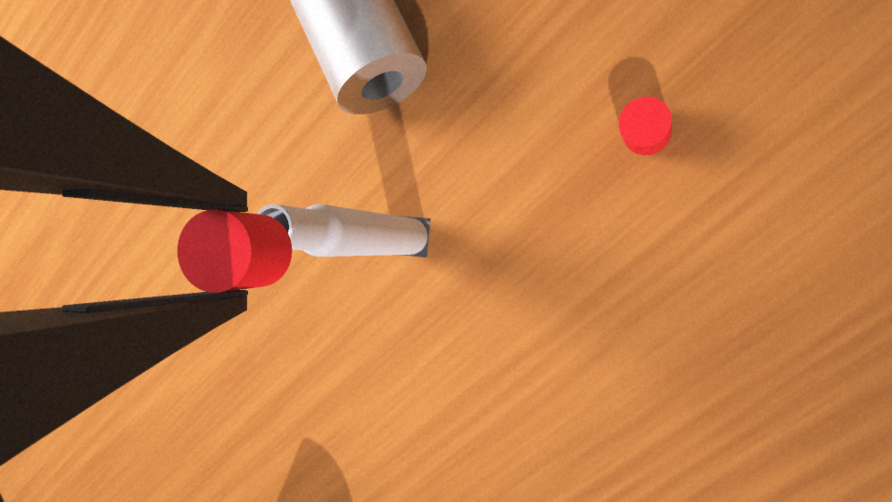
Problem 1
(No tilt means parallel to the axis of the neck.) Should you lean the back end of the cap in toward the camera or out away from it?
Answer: away
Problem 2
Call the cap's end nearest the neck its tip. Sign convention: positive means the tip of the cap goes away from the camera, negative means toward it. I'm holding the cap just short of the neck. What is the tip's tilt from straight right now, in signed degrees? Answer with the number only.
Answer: 4
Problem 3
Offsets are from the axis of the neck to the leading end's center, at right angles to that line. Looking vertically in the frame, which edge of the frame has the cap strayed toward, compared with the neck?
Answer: The bottom edge
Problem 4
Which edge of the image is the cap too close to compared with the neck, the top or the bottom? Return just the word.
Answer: bottom
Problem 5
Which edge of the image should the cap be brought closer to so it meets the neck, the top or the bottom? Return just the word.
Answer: top
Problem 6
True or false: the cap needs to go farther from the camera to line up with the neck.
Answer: True
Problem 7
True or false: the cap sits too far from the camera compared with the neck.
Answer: False
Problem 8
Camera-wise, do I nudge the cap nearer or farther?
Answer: farther
